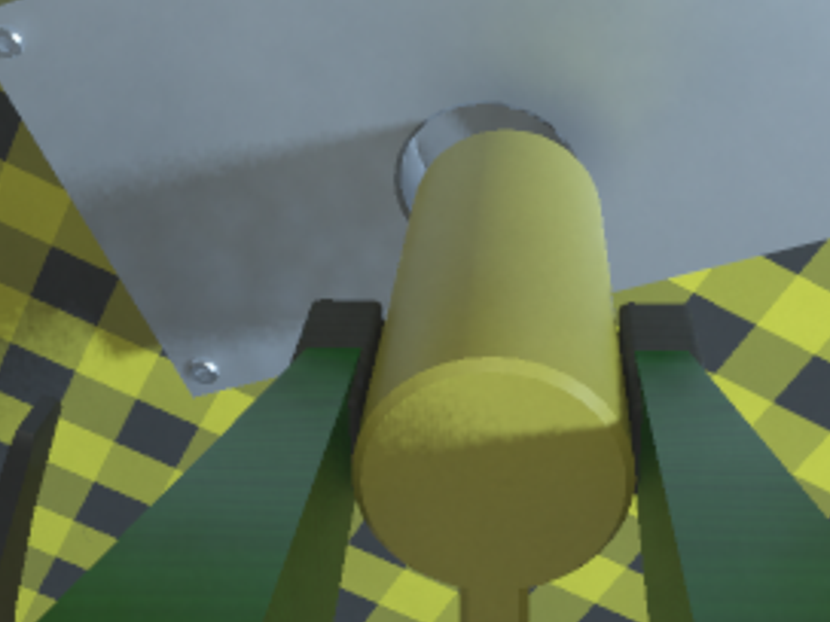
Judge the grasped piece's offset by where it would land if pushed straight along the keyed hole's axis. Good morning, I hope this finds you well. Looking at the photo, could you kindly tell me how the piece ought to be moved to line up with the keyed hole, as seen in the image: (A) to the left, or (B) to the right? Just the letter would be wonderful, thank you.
A

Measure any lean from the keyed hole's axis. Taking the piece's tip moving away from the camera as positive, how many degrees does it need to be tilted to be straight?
-7°

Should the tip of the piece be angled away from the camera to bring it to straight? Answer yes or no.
no

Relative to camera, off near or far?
Near

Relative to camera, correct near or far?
Far

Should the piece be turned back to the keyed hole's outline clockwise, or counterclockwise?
counterclockwise

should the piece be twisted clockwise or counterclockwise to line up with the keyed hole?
counterclockwise

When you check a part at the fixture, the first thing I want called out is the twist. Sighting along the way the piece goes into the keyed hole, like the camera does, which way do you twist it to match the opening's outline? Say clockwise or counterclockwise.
counterclockwise

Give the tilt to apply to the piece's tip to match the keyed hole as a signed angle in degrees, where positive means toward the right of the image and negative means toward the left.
+2°

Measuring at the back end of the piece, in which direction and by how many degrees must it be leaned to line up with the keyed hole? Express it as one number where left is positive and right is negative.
+2°
